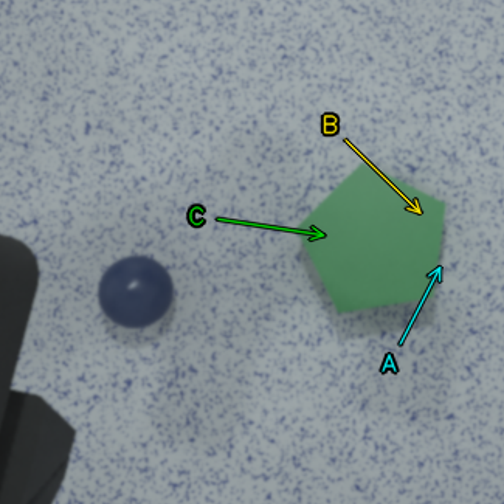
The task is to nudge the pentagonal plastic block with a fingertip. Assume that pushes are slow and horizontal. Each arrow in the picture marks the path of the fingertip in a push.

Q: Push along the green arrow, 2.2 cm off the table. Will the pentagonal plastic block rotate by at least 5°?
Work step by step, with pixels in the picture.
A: The push goes from [217, 219] to [323, 235].
In the picture, it goes mostly right.
The center of mass is at [375, 242].
The push's line passes through the center of mass.
Pushing right, through the center of mass, slides it with almost no turn.
Answer: No
